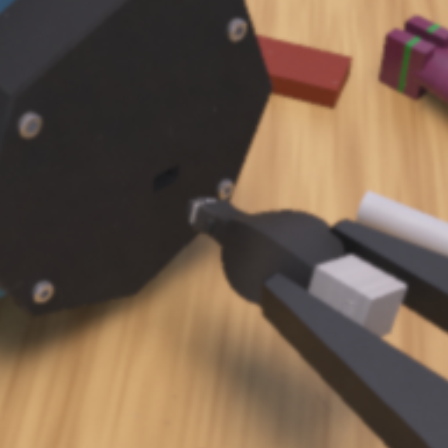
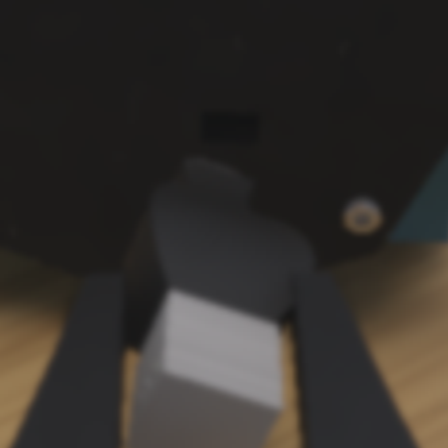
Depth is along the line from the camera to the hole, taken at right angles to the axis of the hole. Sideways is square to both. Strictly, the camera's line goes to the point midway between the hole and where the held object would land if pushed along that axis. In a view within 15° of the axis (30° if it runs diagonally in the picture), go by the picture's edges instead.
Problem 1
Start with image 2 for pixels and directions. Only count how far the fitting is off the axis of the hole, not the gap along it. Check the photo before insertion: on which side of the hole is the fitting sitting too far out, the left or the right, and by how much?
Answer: The left, 2 mm
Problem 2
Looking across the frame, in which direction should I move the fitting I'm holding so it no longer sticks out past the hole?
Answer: To the right.
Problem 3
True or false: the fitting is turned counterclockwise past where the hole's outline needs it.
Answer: False
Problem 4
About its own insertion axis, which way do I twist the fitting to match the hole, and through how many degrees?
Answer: Counterclockwise, through 20 degrees.
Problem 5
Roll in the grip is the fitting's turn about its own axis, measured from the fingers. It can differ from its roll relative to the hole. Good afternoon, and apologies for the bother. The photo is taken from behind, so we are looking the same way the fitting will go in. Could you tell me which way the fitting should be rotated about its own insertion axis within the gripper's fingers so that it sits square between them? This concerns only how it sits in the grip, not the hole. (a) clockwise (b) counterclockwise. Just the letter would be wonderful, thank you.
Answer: b
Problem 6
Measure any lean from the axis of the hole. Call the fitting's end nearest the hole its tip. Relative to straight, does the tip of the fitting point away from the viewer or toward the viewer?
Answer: away
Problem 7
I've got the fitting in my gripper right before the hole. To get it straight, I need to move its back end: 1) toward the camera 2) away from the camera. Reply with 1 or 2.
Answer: 2
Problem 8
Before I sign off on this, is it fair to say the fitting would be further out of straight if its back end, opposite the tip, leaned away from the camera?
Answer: No
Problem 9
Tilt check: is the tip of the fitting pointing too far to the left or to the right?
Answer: left
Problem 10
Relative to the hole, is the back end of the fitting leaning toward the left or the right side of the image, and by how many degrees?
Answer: Toward the right side, 2 degrees
